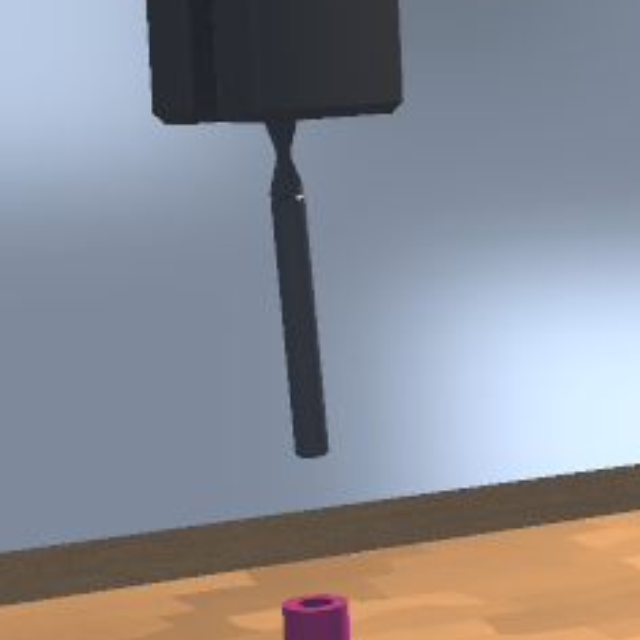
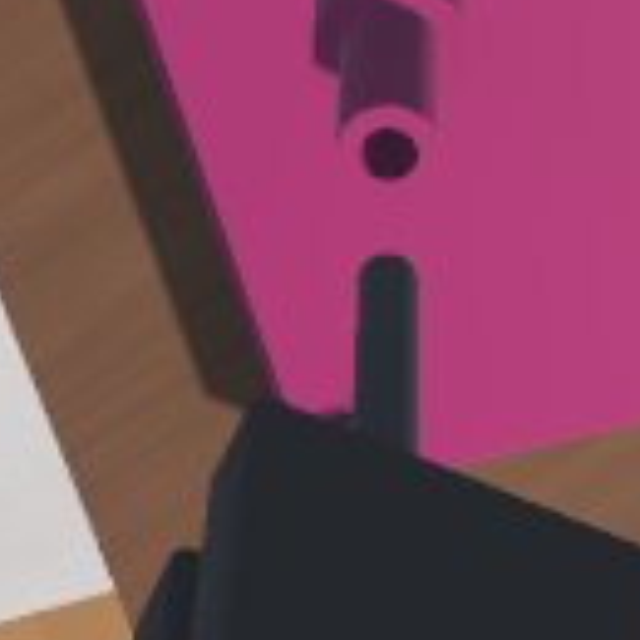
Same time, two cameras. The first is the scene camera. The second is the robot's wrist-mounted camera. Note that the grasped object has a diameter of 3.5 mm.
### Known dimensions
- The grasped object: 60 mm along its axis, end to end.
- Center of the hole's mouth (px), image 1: (315, 602)
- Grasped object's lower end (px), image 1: (312, 455)
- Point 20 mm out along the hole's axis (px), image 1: (305, 412)
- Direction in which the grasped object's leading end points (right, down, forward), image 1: [0.09, 0.99, 0.11]
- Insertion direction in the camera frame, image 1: [0.04, 0.99, 0.12]
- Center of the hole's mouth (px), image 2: (388, 154)
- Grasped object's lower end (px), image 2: (387, 277)
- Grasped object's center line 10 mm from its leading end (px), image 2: (386, 355)
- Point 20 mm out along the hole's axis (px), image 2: (385, 308)
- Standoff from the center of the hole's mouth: 15.5 mm
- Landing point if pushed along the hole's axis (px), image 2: (390, 161)
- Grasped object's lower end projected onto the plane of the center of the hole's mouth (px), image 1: (319, 602)

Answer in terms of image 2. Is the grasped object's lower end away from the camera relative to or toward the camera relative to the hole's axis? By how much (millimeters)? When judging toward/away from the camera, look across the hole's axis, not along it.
Away, 0.5 mm

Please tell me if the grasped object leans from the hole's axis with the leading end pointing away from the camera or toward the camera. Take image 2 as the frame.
Away

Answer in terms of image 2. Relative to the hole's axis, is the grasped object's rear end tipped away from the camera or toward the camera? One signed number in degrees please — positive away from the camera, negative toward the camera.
-3
